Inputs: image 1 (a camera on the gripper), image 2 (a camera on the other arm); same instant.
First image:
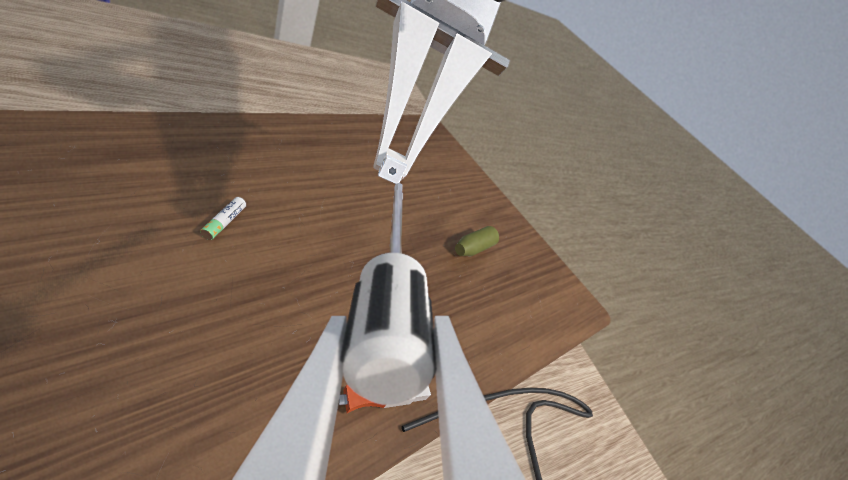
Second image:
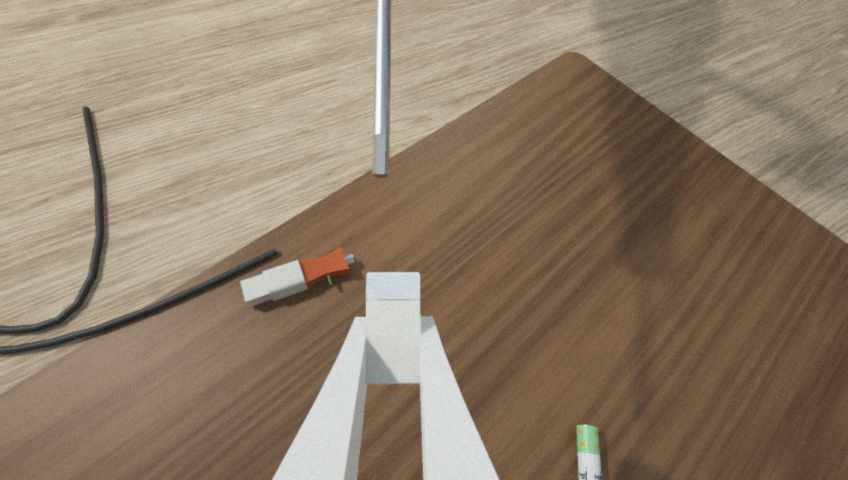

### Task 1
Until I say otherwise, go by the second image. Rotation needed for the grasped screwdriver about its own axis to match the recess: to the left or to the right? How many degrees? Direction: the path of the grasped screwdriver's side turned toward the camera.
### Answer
Can't tell exactly from this view: probably between 20 deg left and 8 deg right. I'd look again from closer, or from another side.
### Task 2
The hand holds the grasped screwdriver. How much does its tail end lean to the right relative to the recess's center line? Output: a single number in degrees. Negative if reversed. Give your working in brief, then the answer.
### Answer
Tip at (380, 176)
30 mm back along its center line: (382, 63)
If it were straight, that would be at (381, 59)
The difference has a component of 1.2 px to the right
At about 3.98 px/mm, that's 1.2 / 3.98 = 0.3 mm
Its tail end leans asin(0.3 / 30) = 1° that way, so its tip points to the left
So: 1
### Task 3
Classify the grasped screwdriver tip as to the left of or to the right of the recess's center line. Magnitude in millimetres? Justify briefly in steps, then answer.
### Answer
Tip at (380, 176), recess at (394, 273)
Gap along the axis ≈ 23.5 mm
Pushed straight in, it lands at (380, 273)
Its miss has a component of 14.0 px to the left
Scale that way ≈ 4.27 px/mm
Offset = 14.0 / 4.27 = 3.3 mm
So: 3.3 mm left
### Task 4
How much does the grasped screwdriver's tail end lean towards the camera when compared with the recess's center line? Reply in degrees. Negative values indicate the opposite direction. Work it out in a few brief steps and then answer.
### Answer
Tip at (380, 176)
30 mm back along its center line: (382, 63)
If it were straight, that would be at (381, 59)
The difference has a component of 3.8 px further from the camera
At about 2.22 px/mm, that's 3.8 / 2.22 = 1.7 mm
Its tail end leans asin(1.7 / 30) = 3° that way, so its tip points nearer to the camera
So: -3
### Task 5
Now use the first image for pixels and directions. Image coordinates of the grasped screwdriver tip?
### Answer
(398, 186)
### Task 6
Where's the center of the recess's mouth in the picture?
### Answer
(392, 171)
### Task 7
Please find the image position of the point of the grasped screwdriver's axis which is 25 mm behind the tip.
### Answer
(397, 206)
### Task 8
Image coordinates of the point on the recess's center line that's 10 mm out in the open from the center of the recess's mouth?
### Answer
(392, 176)
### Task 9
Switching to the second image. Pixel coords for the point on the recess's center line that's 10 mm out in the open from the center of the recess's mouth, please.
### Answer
(394, 231)
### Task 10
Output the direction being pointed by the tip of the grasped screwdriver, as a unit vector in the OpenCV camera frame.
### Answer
[0.00, 0.98, -0.18]
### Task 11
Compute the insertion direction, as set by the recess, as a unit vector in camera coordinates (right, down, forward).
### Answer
[0.01, 0.99, -0.12]
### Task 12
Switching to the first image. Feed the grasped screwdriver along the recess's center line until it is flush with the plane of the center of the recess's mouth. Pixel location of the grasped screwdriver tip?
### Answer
(398, 173)
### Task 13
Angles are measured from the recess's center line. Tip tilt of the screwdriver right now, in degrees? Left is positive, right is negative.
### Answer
-2°
